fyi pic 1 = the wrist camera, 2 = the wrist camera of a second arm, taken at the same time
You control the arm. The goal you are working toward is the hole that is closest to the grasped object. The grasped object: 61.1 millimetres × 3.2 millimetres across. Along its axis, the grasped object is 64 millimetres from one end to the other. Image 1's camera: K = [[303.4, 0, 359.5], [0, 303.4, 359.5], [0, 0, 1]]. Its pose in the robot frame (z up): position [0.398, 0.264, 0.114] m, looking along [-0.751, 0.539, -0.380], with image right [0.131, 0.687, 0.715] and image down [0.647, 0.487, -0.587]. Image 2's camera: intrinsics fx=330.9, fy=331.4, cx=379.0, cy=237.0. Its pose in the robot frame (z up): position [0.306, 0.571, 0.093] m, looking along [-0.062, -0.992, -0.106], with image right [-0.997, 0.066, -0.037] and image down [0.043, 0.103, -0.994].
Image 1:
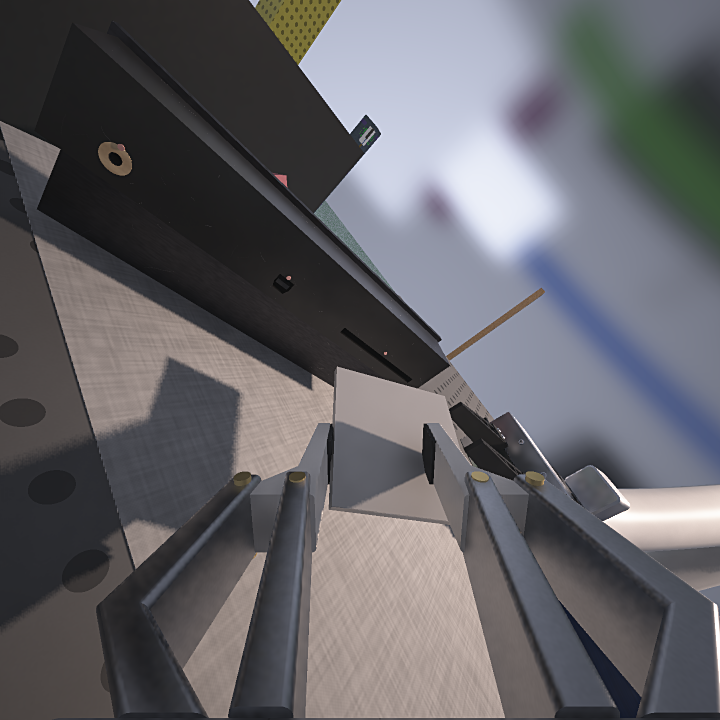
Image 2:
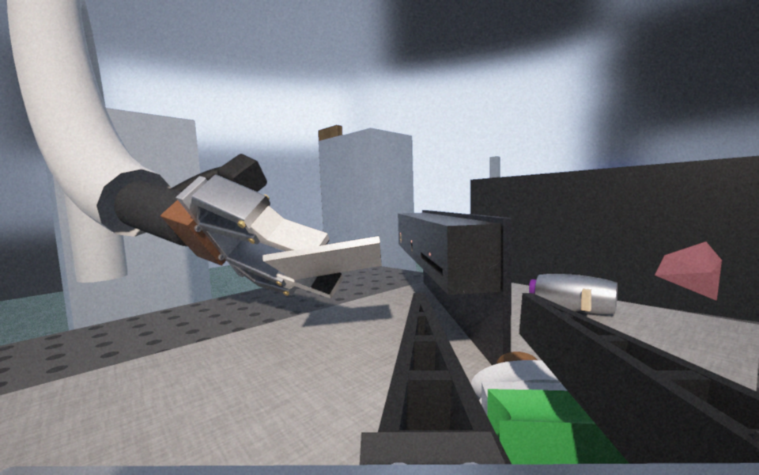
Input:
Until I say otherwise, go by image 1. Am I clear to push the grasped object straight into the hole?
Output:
No. Tilt the grasped object's back end 7° right and 2° closer to the camera, pivoting on its leading end. Turn it 23° clockwise, as seen from its back end. Shift the grasped object 3.0 mm left and 7.7 mm farther from the camera. Then slide it straight in.
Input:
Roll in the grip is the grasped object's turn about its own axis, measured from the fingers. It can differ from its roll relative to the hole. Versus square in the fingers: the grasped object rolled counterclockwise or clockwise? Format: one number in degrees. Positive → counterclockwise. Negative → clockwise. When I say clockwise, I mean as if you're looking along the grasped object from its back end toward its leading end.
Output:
-23
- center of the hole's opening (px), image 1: (379, 357)
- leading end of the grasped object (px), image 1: (392, 383)
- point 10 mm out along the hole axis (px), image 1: (382, 369)
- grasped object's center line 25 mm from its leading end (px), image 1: (398, 426)
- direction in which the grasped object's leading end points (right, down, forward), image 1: [-0.03, -0.70, 0.71]
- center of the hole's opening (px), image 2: (430, 262)
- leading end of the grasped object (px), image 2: (380, 253)
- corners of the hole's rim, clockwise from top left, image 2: (420, 251), (442, 268), (442, 276), (420, 257)
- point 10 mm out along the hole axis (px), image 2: (414, 263)
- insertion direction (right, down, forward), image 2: [1.00, -0.04, 0.06]
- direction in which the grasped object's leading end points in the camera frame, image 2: [0.99, -0.16, 0.02]
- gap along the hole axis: 30.4 mm
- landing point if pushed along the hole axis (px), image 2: (428, 250)
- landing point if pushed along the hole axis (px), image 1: (381, 346)
